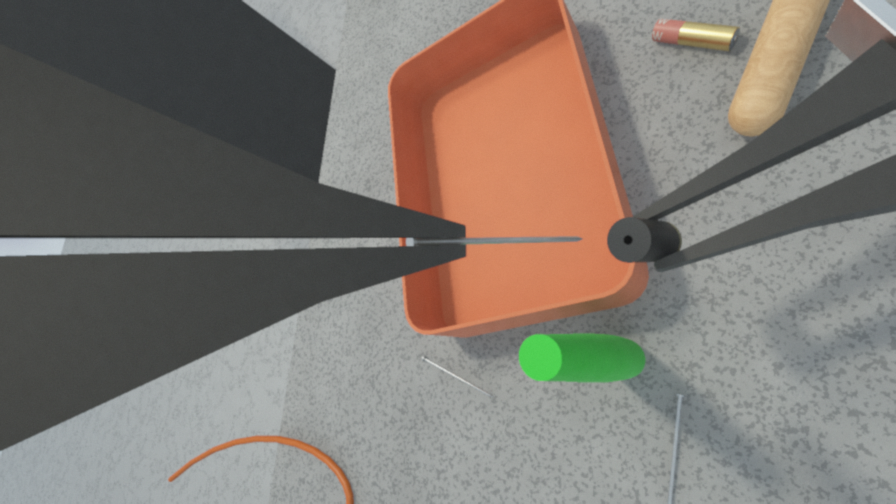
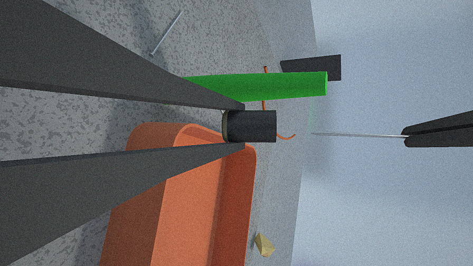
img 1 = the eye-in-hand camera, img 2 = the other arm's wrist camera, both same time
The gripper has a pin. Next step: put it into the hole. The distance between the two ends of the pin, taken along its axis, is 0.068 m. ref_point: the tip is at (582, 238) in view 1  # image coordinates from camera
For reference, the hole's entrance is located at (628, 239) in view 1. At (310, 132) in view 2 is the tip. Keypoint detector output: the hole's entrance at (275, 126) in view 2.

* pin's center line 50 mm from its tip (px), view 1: (466, 241)
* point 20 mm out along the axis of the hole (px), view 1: (598, 238)
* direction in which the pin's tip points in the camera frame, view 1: [0.85, -0.02, 0.52]
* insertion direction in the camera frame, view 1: [0.78, 0.02, 0.63]
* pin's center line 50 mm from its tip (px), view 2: (401, 136)
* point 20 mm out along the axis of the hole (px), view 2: (315, 126)
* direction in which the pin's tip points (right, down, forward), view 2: [-1.00, -0.04, -0.02]
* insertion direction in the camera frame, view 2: [-0.99, 0.00, 0.11]
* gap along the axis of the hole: 19.2 mm
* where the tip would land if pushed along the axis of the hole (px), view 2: (275, 132)
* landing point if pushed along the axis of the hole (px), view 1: (611, 240)
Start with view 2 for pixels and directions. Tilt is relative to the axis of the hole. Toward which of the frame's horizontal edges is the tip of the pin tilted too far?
Toward the top edge
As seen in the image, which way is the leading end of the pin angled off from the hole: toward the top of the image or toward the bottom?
top
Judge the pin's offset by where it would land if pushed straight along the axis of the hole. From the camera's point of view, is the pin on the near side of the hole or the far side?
The far side.
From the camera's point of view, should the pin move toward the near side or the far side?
Toward the near side.
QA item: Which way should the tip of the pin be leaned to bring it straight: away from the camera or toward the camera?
The tip should be leaned 7.6° away from the camera.
